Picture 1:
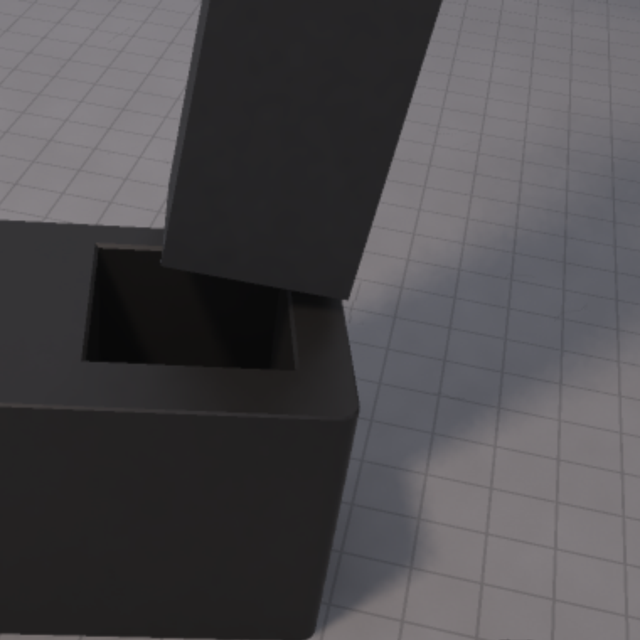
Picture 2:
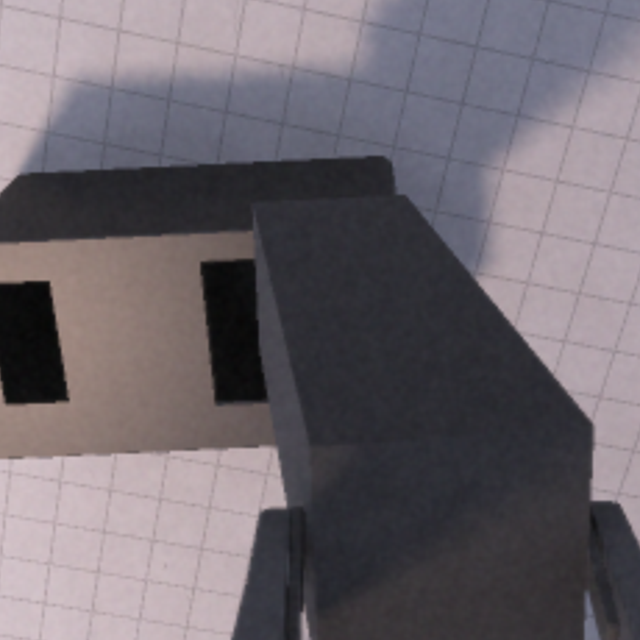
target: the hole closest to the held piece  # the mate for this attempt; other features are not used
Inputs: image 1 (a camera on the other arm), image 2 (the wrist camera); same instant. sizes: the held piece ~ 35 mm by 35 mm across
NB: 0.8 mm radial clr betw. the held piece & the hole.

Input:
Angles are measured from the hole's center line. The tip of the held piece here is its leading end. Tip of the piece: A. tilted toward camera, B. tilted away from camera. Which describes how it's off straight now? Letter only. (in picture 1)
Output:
A
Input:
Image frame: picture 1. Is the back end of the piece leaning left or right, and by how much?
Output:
Right, 7°
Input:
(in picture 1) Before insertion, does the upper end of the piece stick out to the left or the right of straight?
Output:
right
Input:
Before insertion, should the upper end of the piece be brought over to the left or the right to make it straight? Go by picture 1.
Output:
left
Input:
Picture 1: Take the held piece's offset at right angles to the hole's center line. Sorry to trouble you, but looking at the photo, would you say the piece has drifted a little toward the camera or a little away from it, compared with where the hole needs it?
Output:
away
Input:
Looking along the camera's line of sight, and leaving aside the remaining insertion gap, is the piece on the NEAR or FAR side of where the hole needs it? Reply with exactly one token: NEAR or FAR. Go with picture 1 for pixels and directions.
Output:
FAR
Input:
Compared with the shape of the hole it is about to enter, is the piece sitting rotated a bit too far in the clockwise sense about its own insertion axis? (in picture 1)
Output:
Yes
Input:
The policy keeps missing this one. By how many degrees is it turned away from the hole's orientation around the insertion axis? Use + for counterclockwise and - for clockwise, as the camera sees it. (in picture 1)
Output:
-2°
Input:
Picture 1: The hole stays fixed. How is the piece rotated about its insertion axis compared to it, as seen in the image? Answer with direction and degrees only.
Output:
clockwise 2 degrees
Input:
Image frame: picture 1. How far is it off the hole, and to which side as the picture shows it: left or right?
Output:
10.8 mm to the right
